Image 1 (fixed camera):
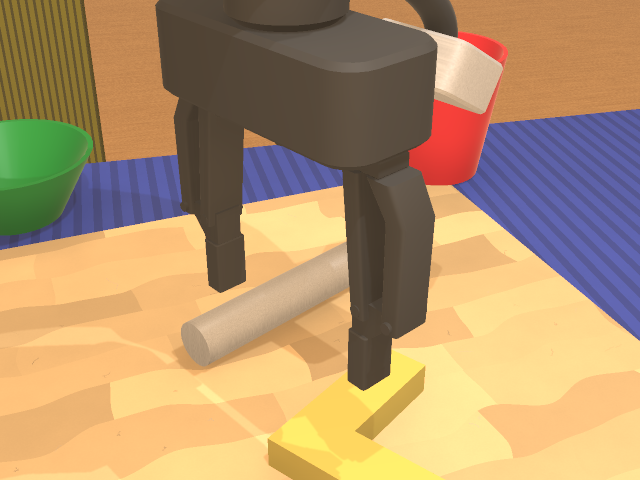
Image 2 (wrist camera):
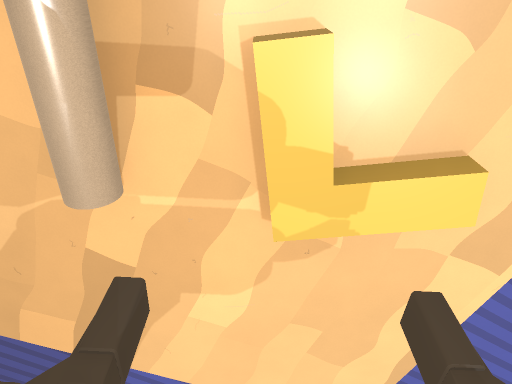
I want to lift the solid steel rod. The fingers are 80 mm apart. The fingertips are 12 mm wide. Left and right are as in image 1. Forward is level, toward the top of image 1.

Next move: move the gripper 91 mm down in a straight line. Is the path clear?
No.
